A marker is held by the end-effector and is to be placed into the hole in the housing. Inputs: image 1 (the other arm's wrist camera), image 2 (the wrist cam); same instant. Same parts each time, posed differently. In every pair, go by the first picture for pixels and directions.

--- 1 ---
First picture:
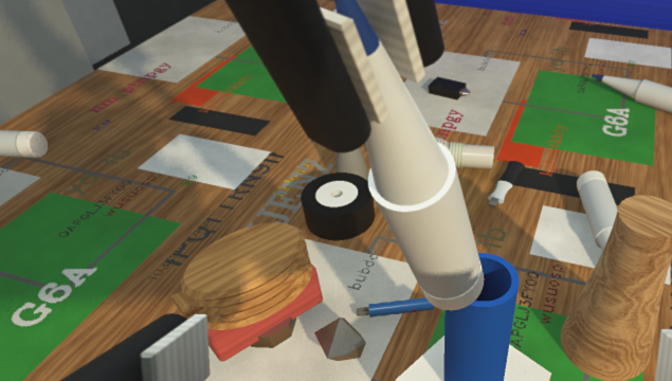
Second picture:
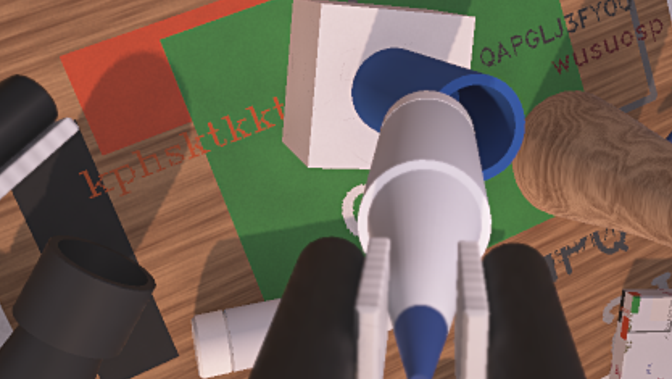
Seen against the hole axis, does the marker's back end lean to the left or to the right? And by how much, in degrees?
Left, 9.1°
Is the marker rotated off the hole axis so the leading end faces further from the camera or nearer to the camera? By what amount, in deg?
Further, 18.3°
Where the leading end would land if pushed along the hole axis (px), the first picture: x=452, y=304

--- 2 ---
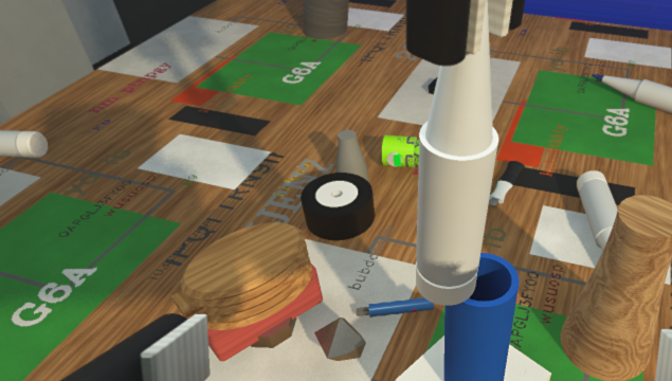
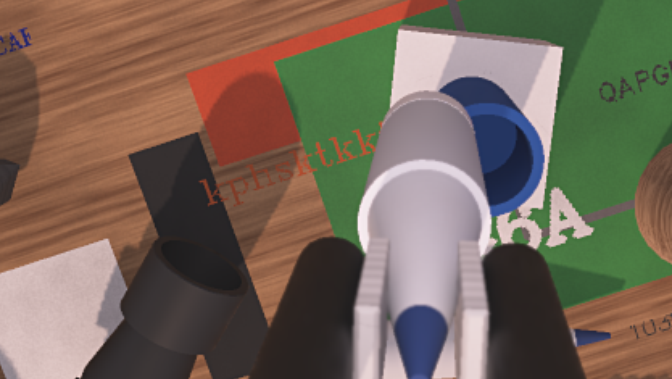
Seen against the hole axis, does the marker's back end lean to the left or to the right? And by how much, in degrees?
Right, 2.9°
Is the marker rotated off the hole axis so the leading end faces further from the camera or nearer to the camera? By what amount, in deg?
Further, 2.7°
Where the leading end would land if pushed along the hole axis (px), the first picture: x=445, y=293

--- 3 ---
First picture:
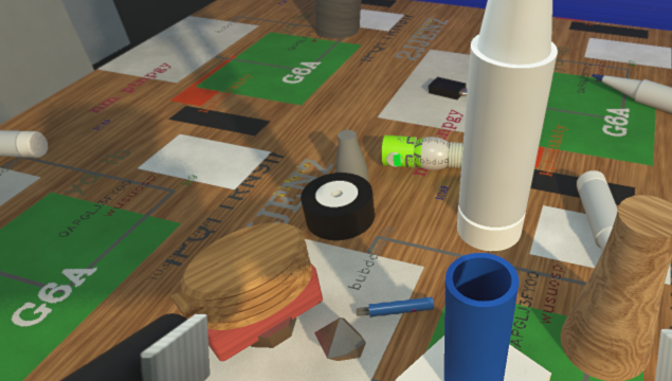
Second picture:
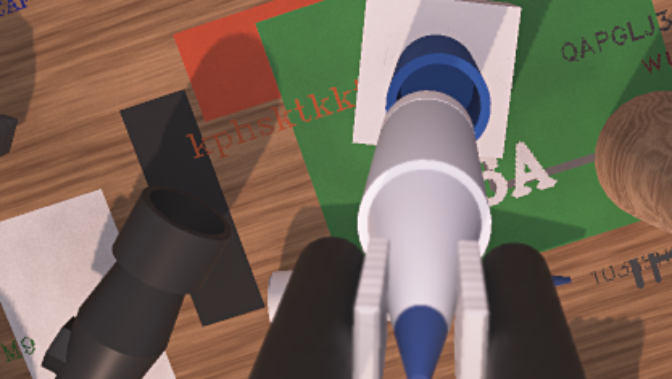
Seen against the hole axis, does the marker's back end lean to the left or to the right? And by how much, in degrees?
Right, 1.9°
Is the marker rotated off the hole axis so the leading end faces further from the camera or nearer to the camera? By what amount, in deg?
Further, 1.5°
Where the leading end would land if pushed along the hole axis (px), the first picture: x=483, y=286
